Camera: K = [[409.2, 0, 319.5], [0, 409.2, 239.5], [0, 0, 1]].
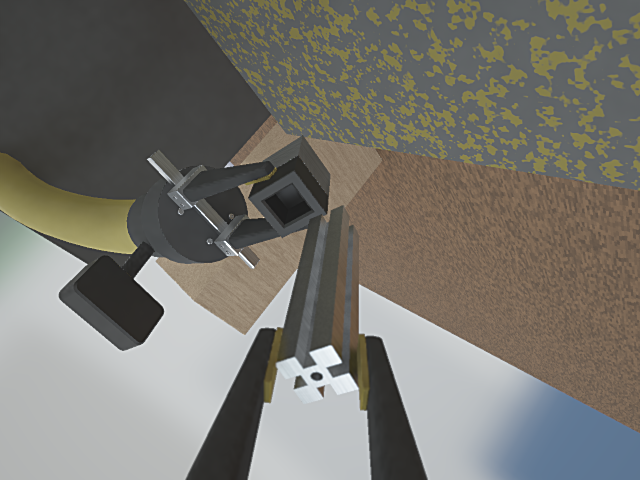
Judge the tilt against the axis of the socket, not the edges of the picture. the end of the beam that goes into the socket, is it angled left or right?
right

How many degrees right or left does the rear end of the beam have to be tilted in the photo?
3° right.

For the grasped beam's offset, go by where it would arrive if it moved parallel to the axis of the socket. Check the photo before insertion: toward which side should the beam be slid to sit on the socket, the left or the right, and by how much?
The left, 28.1 mm

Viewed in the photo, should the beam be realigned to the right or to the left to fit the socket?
Left

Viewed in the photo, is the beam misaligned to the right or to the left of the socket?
Right

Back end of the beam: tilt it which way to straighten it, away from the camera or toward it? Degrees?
Away from the camera, 6°

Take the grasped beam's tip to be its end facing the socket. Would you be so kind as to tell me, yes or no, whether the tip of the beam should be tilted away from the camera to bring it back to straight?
No

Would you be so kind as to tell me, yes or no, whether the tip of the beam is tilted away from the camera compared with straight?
Yes

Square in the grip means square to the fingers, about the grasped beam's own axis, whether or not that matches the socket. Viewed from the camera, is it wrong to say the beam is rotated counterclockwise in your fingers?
No

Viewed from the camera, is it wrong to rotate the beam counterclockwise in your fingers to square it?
Yes

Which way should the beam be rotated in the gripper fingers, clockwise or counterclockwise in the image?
Clockwise

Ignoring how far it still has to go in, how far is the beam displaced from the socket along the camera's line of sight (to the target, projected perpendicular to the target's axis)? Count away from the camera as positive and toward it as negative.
-8.6 mm

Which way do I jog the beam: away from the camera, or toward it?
away

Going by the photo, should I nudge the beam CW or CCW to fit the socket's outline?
Nudge it 6° CCW.

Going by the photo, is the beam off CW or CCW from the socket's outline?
It's off 6° CW.

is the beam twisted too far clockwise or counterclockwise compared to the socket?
clockwise
